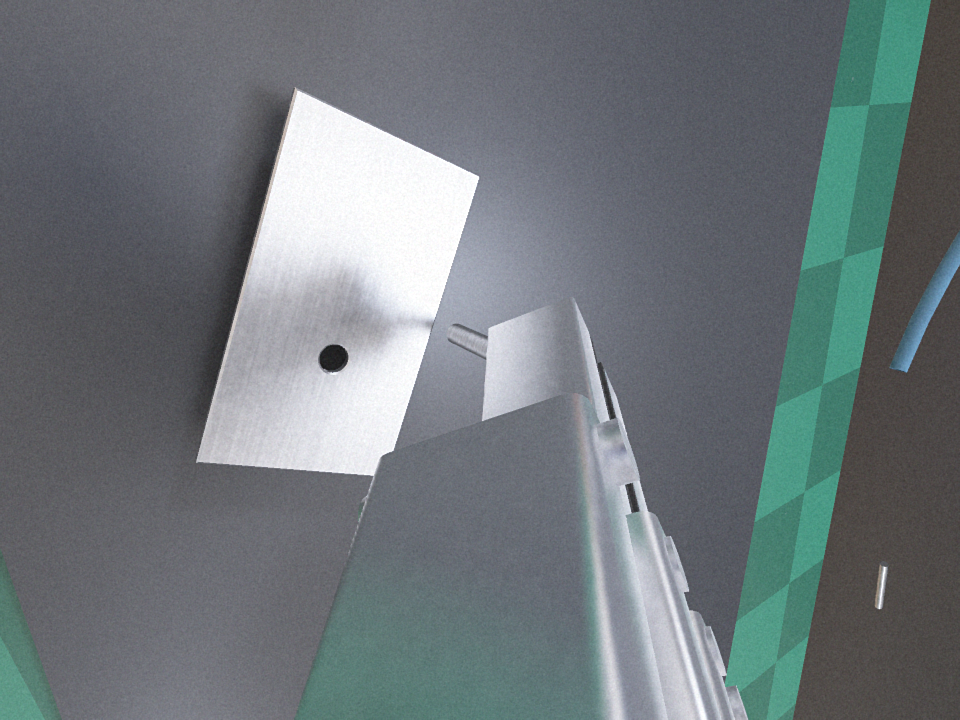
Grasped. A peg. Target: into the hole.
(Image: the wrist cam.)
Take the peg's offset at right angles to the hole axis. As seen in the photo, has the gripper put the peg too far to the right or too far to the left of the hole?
It has put it too far to the right.
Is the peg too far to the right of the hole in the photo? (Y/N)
Y
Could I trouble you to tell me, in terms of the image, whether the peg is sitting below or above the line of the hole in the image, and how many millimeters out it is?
Above, 2.4 mm
